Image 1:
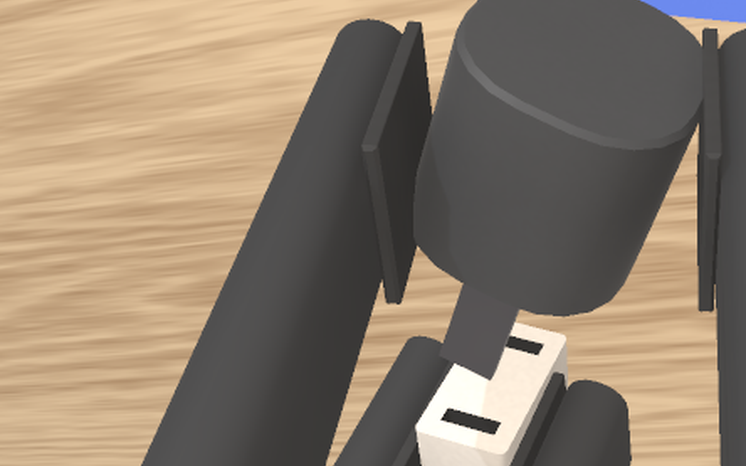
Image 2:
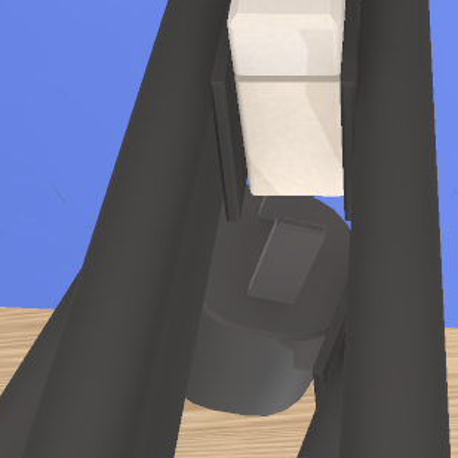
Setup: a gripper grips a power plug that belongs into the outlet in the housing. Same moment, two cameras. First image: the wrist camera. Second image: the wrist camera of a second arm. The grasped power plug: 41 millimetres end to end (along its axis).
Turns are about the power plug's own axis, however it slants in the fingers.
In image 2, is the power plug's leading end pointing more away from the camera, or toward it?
Toward

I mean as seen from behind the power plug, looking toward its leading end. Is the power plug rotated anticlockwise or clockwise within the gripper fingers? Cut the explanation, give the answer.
Clockwise

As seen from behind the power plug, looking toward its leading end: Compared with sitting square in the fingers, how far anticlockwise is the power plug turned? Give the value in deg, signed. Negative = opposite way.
-17

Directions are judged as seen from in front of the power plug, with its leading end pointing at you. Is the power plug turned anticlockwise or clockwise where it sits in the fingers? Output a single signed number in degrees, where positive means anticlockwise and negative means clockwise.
+17

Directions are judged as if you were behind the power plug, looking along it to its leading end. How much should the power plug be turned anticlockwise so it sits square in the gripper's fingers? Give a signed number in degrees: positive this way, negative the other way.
+17
